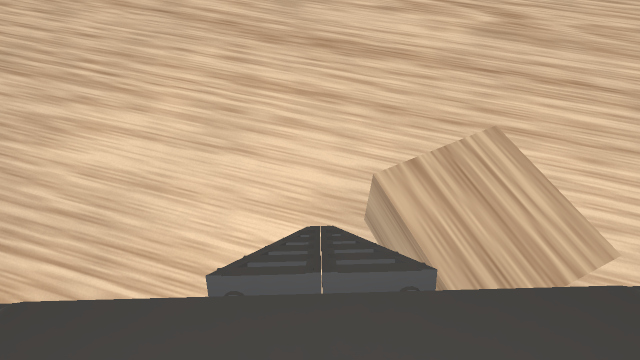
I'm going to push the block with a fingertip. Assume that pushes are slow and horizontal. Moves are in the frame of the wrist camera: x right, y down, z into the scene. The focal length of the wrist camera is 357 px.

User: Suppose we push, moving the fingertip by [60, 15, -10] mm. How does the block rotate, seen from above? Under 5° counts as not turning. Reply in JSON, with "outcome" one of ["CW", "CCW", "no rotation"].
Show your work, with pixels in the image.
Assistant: The push goes from [320, 236] to [518, 289].
In the image, it goes mostly right.
The center of mass is at [469, 234]. Projected to the push's height, it's at [482, 218].
The push's line passes below the center of mass.
Pushing right, below the center of mass, turns it counterclockwise.
Answer: {"outcome": "CCW"}

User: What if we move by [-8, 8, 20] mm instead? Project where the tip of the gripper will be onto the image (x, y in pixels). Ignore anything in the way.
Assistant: [300, 248]

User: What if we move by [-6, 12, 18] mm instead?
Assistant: [305, 260]

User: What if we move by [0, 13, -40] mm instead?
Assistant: [320, 324]
